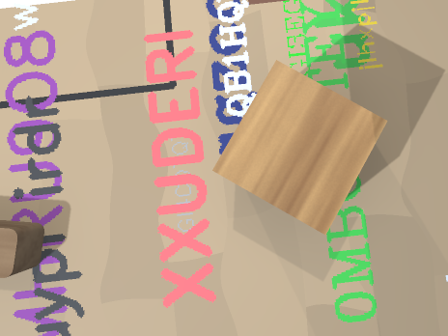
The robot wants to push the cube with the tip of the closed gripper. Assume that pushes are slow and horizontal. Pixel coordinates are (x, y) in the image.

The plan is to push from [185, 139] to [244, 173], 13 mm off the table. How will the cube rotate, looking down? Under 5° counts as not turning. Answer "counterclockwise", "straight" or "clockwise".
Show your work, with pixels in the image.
In the image, it goes mostly right.
The center of mass is at [301, 148].
The push's line passes below the center of mass.
Pushing right, below the center of mass, turns it counterclockwise.
Answer: counterclockwise
